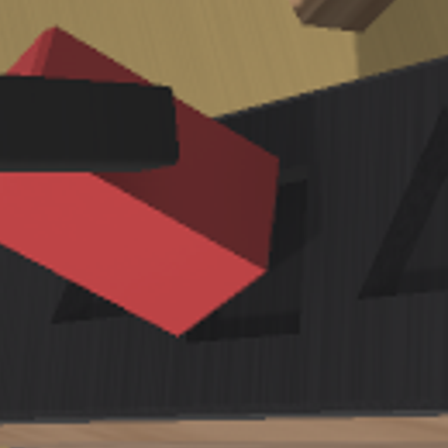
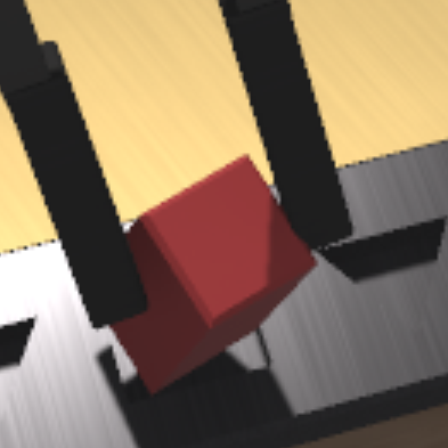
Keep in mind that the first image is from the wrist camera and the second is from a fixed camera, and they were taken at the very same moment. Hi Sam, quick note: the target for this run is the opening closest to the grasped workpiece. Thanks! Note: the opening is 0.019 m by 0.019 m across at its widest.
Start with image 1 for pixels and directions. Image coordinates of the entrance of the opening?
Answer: (245, 256)
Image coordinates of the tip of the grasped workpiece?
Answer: (234, 250)
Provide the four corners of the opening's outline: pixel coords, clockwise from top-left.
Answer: (197, 187), (308, 163), (299, 333), (185, 343)
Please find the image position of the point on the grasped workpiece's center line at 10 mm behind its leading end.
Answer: (161, 209)
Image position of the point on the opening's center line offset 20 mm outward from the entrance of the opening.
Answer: (107, 222)
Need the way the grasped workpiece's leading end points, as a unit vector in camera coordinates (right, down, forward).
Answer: [0.81, 0.47, 0.35]
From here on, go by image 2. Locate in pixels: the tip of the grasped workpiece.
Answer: (168, 311)
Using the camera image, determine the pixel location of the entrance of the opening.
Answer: (182, 322)
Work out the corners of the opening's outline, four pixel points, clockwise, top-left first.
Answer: (93, 280), (233, 244), (272, 364), (128, 403)
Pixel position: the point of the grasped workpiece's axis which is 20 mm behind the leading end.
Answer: (207, 265)
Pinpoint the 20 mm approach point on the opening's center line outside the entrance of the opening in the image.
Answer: (178, 239)
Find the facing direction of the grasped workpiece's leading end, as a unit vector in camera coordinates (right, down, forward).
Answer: [-0.36, 0.44, 0.82]
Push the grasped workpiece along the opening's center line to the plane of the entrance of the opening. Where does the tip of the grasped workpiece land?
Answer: (169, 325)
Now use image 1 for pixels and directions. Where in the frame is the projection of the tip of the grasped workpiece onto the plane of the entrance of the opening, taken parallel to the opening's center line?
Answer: (255, 255)
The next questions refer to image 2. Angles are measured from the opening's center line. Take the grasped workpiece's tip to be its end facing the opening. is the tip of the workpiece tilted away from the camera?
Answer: yes
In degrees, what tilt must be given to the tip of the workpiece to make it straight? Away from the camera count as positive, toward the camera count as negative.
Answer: -16°
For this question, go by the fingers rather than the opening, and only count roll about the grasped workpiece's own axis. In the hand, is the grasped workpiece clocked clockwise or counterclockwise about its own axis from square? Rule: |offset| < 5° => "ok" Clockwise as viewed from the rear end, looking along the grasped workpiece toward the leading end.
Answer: counterclockwise
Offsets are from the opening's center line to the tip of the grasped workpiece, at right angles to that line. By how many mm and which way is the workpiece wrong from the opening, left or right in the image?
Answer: 1.7 mm left
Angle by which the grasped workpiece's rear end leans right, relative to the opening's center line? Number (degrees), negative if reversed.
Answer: +15
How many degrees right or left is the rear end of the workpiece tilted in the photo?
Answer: 15° right.
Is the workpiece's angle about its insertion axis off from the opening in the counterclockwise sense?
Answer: Yes.
